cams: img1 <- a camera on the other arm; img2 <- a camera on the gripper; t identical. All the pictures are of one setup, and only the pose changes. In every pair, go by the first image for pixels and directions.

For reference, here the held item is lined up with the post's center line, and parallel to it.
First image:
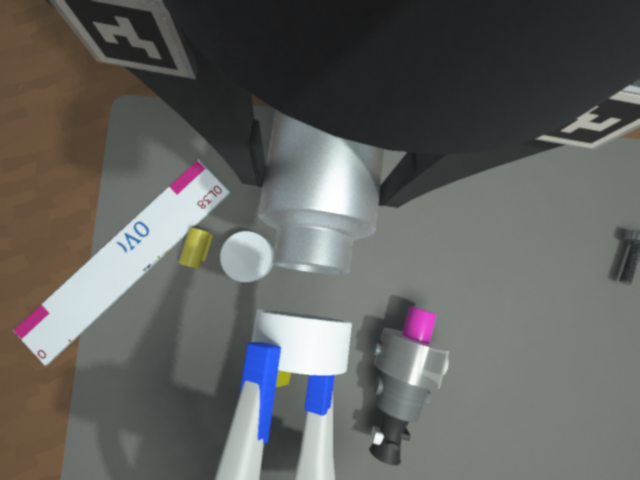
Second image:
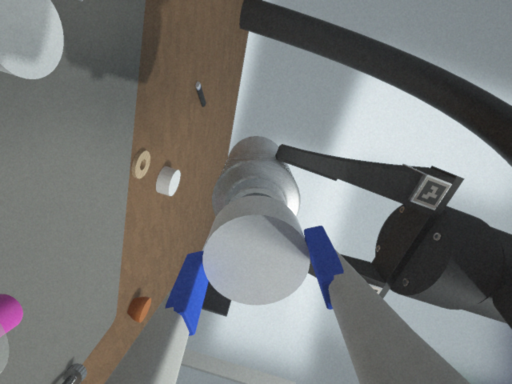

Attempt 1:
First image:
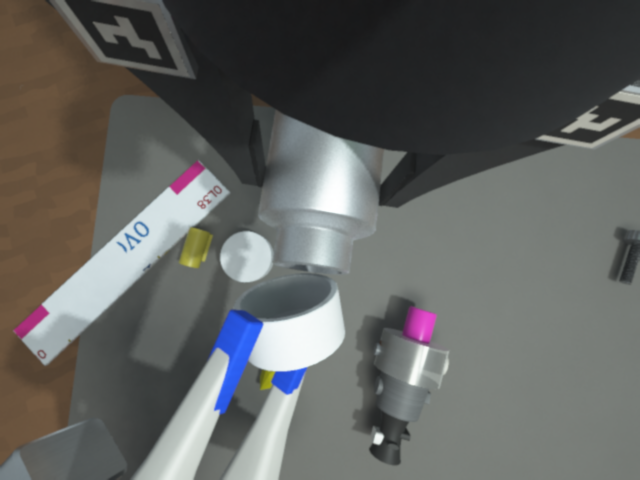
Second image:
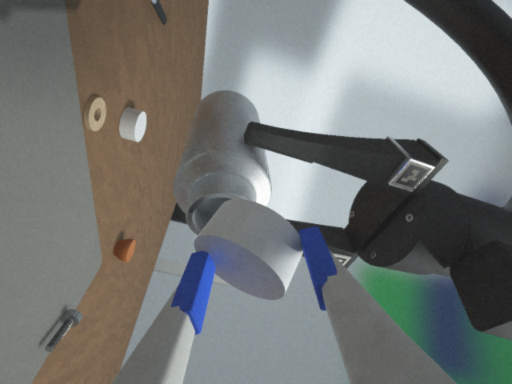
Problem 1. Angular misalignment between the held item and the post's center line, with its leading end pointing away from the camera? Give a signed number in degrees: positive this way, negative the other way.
-27
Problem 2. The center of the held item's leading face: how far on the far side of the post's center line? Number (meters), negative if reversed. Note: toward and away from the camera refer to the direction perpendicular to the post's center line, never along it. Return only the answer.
-0.014

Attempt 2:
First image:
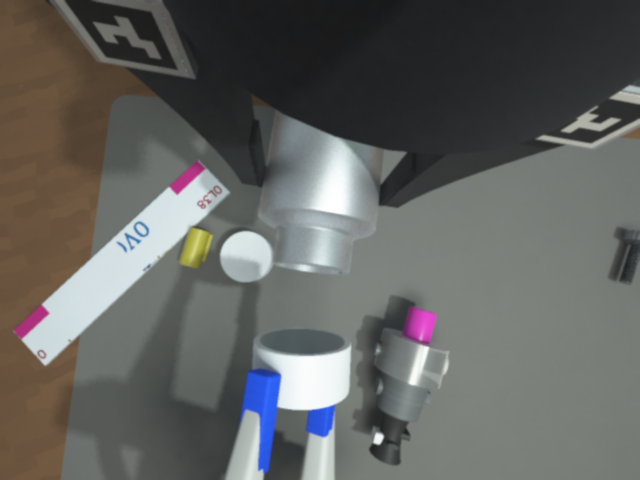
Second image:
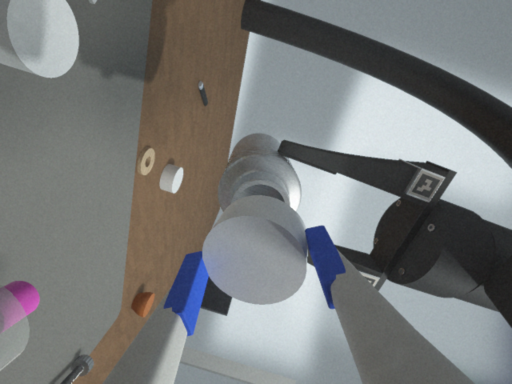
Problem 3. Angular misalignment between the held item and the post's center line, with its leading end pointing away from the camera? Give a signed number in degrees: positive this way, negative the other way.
-10
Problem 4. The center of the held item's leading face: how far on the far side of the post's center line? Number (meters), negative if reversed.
0.000

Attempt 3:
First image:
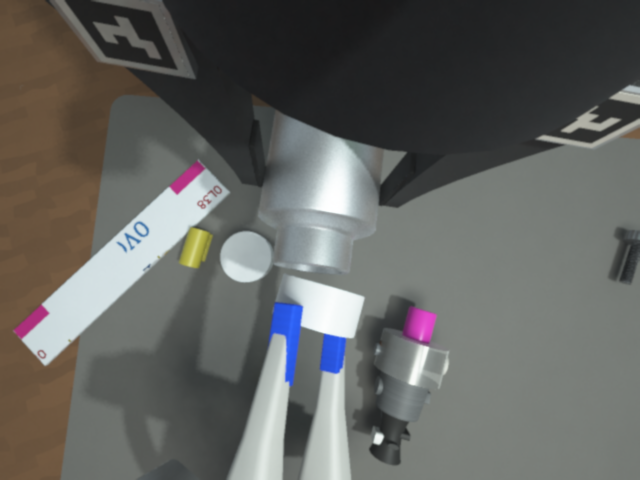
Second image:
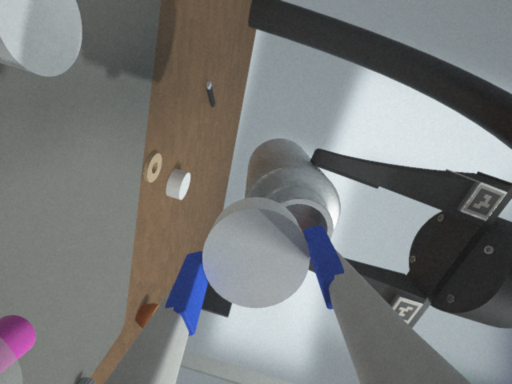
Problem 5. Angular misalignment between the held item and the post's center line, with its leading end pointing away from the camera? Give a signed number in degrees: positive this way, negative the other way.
-3
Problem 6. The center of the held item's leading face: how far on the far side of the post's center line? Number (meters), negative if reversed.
+0.017

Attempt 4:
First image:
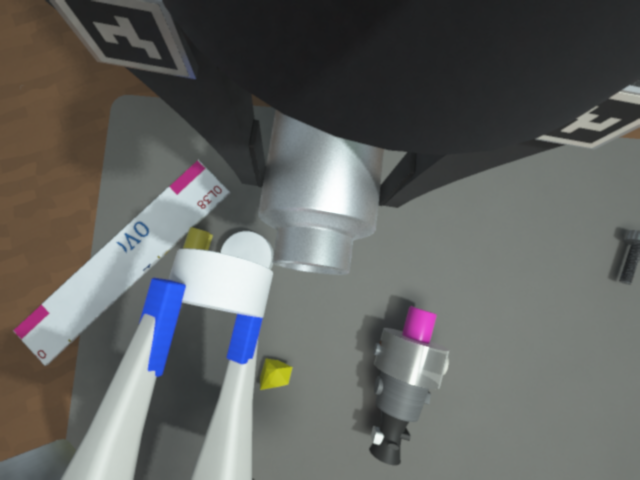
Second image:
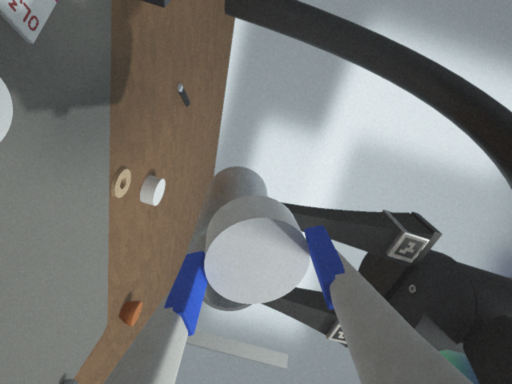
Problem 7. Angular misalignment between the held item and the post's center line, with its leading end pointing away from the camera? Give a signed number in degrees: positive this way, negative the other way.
+5

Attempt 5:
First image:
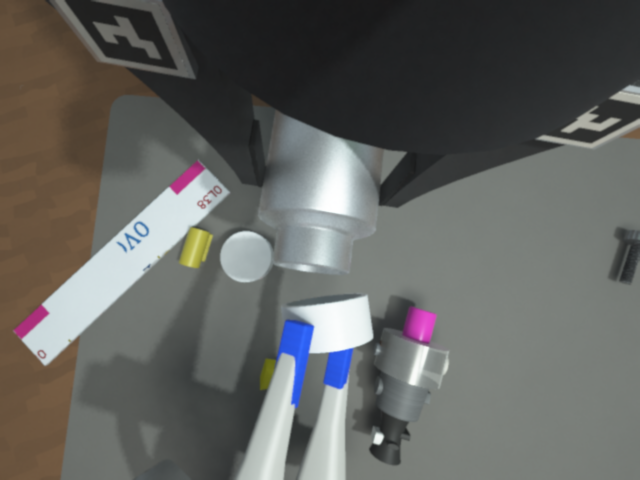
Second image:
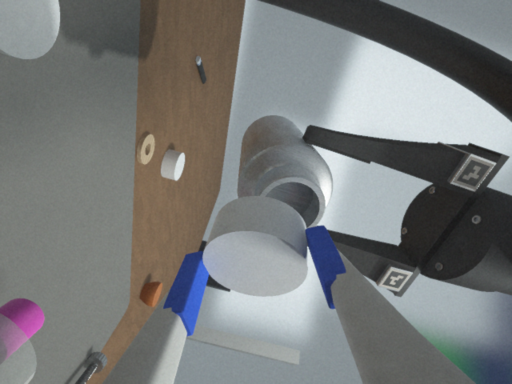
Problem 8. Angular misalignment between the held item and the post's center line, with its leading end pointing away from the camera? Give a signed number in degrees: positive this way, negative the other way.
-6
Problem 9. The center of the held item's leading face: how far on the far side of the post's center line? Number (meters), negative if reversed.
+0.013
